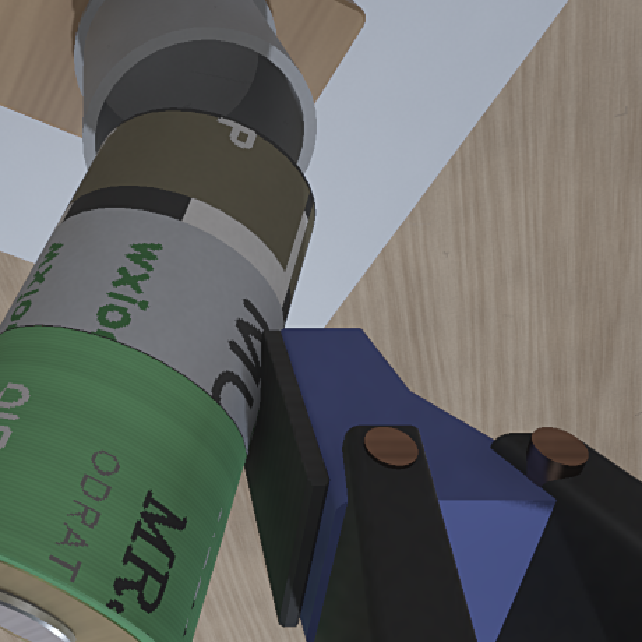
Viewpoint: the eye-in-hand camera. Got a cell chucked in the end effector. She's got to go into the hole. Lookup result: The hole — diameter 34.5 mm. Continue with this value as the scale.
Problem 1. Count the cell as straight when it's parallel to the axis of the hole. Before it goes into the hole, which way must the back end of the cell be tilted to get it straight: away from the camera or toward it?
The back end must be tilted 12° toward the camera.
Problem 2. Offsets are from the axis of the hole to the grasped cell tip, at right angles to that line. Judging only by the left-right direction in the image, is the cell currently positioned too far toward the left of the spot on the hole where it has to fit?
Yes
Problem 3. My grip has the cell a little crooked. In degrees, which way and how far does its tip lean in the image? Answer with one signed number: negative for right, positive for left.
-27°
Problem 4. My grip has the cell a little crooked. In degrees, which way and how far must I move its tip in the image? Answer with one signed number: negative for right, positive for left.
27°
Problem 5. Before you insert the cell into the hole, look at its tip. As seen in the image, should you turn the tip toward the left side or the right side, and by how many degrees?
The left side, 27 degrees
